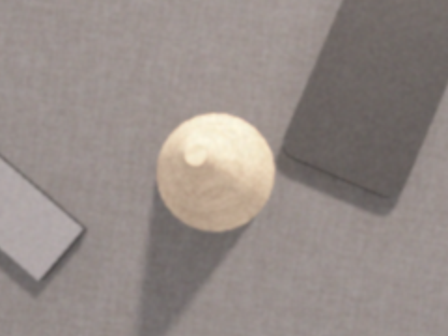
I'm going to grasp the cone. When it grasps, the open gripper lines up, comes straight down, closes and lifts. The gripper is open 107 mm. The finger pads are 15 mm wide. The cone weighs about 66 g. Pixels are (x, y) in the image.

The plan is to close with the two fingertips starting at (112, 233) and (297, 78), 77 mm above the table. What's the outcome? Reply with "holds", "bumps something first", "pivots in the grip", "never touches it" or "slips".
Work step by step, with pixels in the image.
Way in: clear.
The fingers overlap it by 7 mm from their tips.
Width at the pads: 14 mm
Once gripped, the pads press on it about 20° from head-on.
Weight: about 66 g
Center of mass: (210, 168), 0 mm horizontally from the middle of where it's gripped
The pads can hold that.
Answer: holds
